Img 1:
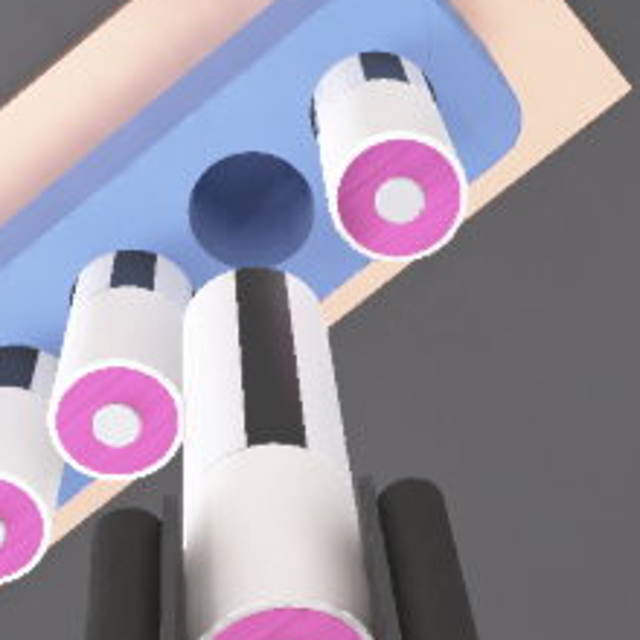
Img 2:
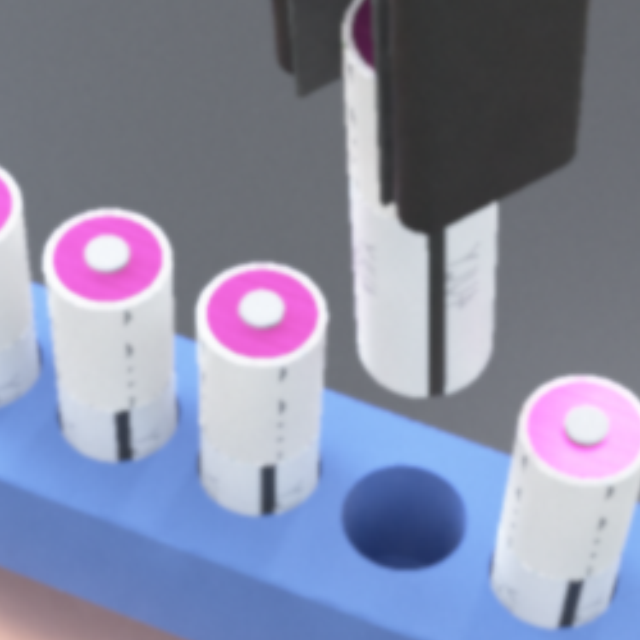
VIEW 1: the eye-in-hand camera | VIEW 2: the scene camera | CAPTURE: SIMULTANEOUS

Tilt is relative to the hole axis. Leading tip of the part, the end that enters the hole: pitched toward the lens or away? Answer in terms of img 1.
Toward the lens
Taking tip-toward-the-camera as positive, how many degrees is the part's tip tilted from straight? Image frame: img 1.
6 degrees
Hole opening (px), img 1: (252, 211)
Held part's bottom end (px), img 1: (254, 327)
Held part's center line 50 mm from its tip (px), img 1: (275, 575)
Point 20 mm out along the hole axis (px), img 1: (254, 260)
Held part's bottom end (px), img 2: (425, 342)
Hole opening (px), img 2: (404, 517)
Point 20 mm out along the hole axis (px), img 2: (412, 443)
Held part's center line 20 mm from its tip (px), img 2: (424, 258)
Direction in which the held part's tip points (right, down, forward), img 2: [0.08, 0.47, 0.88]
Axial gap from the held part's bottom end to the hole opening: 44.0 mm
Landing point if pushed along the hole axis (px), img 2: (405, 515)
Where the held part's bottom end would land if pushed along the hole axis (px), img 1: (249, 209)
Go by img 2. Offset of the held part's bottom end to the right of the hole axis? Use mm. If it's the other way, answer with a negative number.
0.1
